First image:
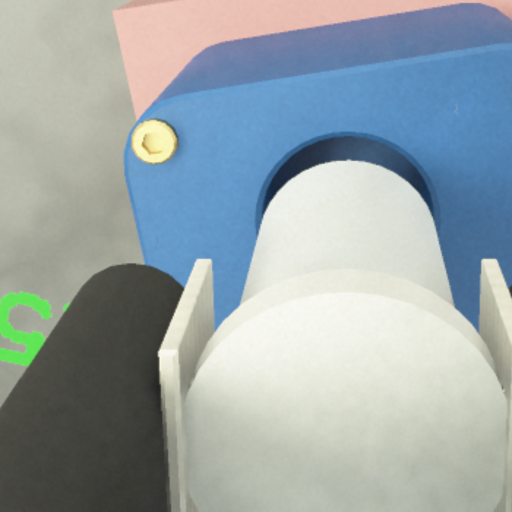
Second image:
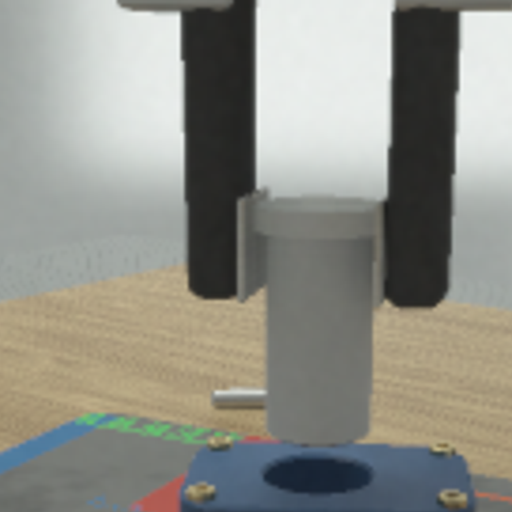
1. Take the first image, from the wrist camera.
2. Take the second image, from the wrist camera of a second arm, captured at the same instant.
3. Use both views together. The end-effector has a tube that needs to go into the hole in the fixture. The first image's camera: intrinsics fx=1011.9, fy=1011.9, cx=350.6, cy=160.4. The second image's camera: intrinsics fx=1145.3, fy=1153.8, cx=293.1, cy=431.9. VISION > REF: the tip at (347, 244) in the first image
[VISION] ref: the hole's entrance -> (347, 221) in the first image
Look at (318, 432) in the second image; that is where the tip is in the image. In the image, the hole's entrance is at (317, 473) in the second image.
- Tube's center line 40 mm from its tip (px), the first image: (346, 393)
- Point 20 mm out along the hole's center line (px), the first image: (347, 275)
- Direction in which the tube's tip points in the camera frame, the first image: [0.00, -0.26, 0.97]
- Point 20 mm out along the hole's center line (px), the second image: (318, 386)
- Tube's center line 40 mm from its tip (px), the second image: (320, 249)
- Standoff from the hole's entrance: 9.5 mm
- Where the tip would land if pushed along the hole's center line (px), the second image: (317, 472)
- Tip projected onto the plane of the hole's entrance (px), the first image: (347, 220)
